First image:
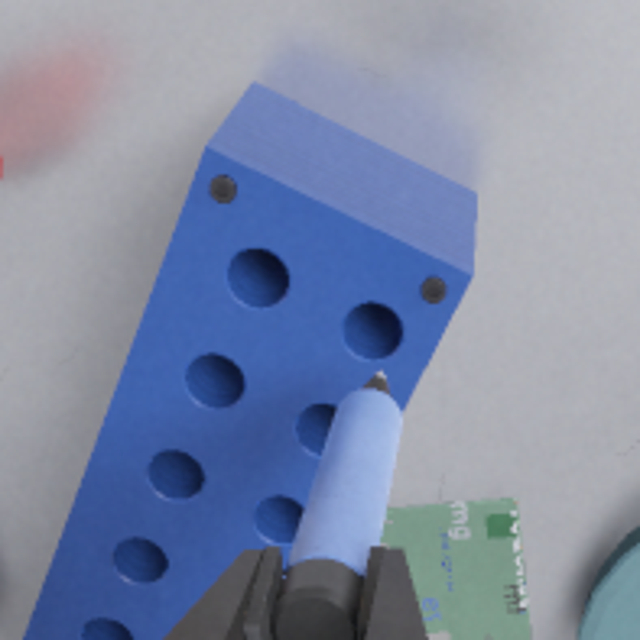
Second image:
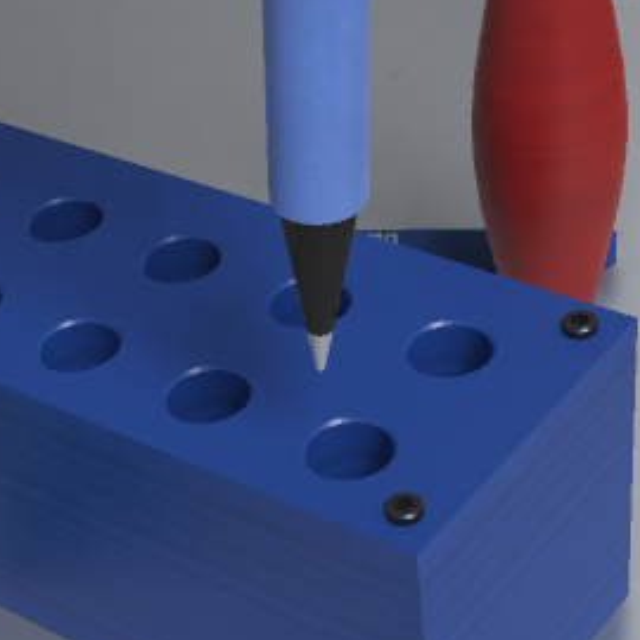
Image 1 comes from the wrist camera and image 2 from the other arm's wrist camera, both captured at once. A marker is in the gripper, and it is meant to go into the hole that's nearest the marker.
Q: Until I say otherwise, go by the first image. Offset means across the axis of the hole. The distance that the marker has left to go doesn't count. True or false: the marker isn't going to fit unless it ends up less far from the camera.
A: True
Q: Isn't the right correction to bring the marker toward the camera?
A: Yes
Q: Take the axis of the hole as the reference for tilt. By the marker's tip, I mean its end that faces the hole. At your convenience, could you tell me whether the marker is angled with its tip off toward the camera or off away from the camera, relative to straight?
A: Away
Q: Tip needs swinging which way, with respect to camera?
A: Toward the camera.
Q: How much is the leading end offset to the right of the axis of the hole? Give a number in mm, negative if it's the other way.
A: +3
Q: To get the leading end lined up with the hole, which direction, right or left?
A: left
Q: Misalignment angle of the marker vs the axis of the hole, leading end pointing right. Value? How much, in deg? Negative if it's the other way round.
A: +1
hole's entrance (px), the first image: [372, 332]
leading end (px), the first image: [380, 373]
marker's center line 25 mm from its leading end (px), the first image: [368, 423]
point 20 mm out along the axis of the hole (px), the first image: [362, 375]
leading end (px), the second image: [320, 367]
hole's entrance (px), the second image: [349, 448]
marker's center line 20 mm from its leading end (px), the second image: [318, 226]
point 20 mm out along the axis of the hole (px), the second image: [334, 319]
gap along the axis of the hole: 15 mm
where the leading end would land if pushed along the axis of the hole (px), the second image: [332, 461]
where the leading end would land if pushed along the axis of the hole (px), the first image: [387, 341]
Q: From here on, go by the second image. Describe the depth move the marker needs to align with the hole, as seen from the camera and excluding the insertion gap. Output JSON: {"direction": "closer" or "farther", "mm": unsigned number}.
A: {"direction": "farther", "mm": 2}
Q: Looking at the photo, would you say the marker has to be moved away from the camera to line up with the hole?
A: Yes
